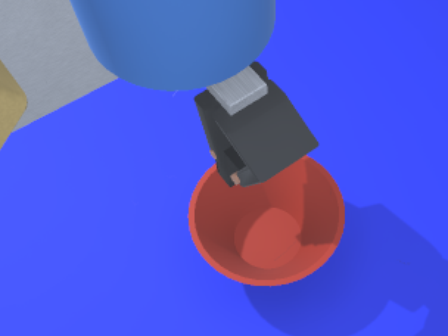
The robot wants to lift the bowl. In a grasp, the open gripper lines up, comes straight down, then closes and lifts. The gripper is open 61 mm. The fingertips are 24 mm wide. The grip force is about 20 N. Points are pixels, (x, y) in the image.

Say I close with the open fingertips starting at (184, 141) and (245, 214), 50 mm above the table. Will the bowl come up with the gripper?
No.
